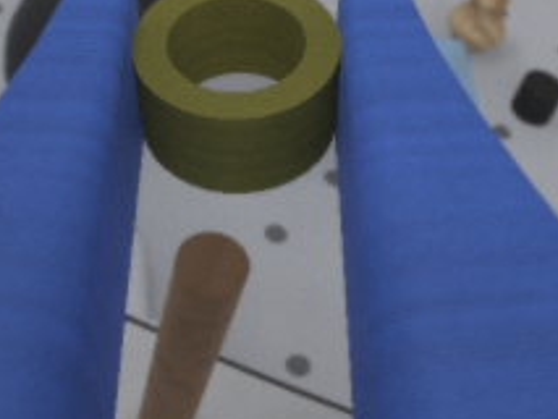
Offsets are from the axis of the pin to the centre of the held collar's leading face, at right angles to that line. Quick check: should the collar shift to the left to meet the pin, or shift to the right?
It should shift to the right.
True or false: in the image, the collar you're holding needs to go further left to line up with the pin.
False
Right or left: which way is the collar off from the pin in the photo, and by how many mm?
Left, 1.6 mm
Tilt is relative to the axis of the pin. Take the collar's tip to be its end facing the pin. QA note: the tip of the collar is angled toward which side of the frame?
Right
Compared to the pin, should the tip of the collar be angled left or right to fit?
Left.
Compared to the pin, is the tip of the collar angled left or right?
Right.
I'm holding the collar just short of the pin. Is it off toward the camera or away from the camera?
It's off toward the camera.
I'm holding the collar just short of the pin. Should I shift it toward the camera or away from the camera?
I should shift it away from the camera.
